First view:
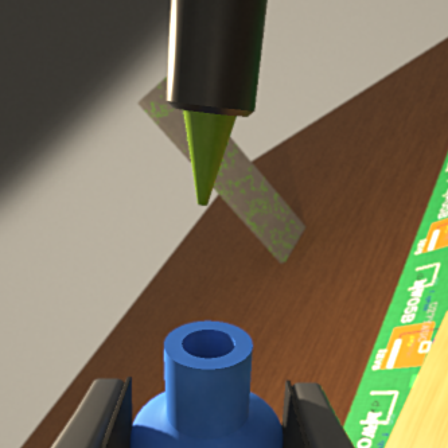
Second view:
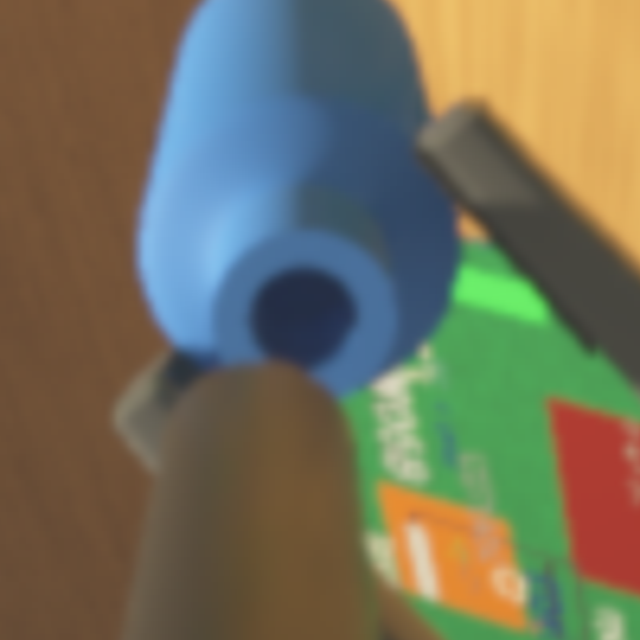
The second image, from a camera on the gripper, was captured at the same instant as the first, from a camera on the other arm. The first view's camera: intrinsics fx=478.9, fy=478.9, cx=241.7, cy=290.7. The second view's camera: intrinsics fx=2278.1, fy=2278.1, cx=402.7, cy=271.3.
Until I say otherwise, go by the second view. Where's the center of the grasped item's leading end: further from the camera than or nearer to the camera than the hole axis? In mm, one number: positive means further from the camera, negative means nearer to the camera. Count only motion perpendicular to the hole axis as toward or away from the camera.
-1.8

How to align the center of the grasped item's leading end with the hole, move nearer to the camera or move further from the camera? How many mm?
further, 1.8 mm

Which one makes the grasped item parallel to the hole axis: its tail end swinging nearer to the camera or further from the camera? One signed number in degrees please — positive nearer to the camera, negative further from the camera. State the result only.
-6
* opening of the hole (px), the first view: [208, 343]
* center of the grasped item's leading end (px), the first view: [202, 204]
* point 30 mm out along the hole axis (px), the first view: [210, 189]
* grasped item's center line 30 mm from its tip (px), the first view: [218, 9]
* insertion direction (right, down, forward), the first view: [-0.04, 0.90, 0.44]
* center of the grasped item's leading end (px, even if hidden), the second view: [261, 400]
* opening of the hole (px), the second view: [303, 319]
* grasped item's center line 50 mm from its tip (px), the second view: [253, 611]
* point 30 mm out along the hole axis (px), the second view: [305, 438]
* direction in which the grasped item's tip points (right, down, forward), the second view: [-0.05, -0.19, 0.98]
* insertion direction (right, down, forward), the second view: [-0.05, -0.29, 0.95]
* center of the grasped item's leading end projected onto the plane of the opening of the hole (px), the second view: [265, 300]
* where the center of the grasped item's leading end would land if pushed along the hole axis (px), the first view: [201, 333]
